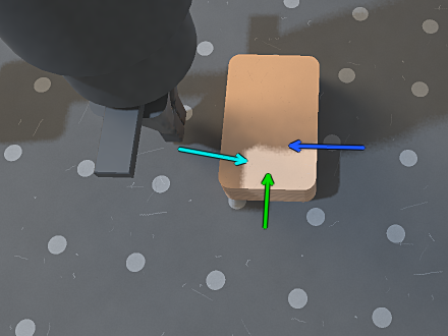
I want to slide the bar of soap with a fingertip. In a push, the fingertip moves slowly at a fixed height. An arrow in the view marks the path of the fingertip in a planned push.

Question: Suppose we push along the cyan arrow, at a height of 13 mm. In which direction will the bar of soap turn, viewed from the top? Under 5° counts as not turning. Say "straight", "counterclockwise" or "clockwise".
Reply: counterclockwise
